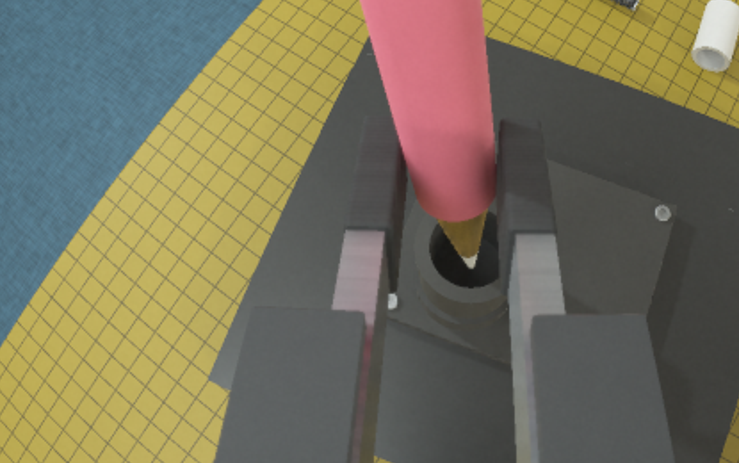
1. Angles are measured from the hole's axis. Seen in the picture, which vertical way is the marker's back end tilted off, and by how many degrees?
Up, 13°

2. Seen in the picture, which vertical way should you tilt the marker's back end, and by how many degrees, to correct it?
Down, 13°

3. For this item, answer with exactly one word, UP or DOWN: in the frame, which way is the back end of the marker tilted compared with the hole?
UP

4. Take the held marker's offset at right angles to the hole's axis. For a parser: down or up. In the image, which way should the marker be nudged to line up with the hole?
up

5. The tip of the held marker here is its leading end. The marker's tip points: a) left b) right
b
